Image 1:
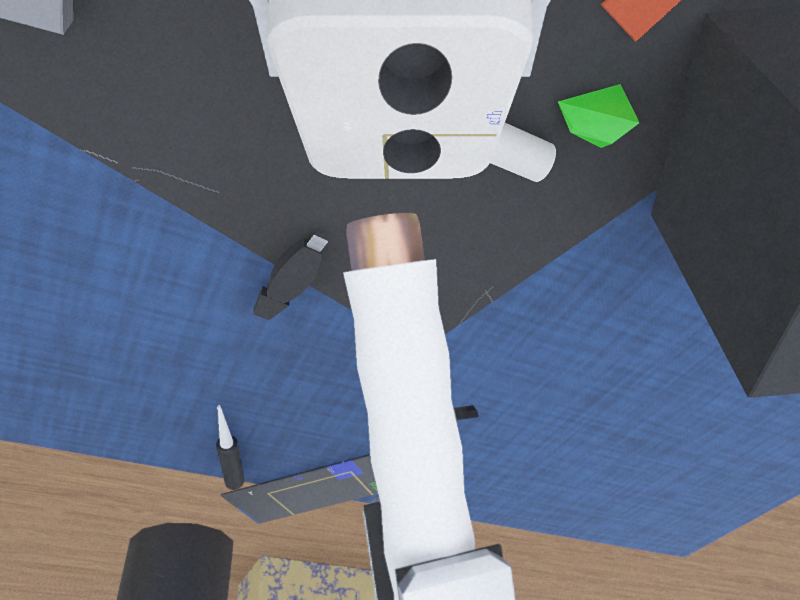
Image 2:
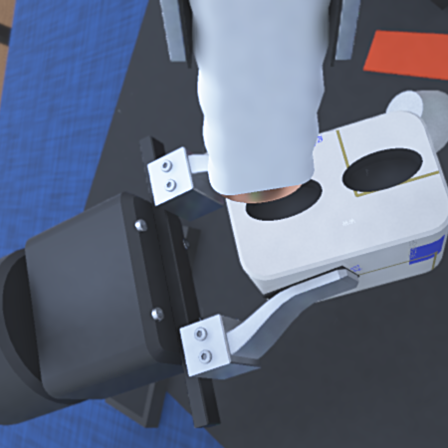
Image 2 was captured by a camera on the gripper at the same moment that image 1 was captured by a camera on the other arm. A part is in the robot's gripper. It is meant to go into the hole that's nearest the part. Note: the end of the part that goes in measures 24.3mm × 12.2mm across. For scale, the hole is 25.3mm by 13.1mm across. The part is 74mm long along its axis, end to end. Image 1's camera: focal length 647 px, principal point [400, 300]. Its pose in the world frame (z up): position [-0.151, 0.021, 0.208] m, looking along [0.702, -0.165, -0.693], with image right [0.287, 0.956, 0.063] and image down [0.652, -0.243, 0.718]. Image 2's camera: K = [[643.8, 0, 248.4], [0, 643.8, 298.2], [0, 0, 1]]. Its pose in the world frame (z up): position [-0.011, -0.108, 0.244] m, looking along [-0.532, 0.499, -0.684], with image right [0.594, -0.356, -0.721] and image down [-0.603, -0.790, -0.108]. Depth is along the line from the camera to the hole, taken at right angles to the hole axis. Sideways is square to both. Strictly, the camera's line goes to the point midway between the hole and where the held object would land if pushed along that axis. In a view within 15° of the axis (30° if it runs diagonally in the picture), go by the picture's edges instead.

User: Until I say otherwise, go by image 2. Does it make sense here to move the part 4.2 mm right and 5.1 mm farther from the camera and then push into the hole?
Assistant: No. Tilt the part's tail end 14° left and 6° closer to the camera, pivoting on its tip. Then make that move, and guide it straight in.
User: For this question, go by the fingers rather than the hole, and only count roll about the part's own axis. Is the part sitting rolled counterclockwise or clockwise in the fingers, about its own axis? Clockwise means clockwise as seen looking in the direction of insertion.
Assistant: Counterclockwise
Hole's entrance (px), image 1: [415, 82]
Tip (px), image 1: [381, 220]
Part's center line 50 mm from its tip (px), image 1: [423, 513]
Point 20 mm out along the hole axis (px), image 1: [415, 190]
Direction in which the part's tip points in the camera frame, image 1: [-0.14, -0.99, -0.05]
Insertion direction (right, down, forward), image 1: [0.00, -0.99, 0.17]
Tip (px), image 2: [261, 184]
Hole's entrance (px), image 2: [283, 199]
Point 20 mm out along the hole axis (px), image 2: [272, 172]
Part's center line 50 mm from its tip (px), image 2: [260, 43]
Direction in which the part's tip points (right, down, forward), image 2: [0.02, 0.42, 0.91]
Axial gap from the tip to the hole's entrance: 26.5 mm
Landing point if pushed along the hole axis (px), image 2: [277, 218]
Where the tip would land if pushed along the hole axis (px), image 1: [382, 72]
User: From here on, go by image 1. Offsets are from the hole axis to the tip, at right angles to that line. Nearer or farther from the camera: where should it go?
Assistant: farther
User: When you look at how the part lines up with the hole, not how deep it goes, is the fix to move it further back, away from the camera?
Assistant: Yes
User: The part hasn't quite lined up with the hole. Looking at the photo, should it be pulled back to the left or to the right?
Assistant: It should be pulled back to the right.
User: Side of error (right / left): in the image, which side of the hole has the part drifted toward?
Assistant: Left
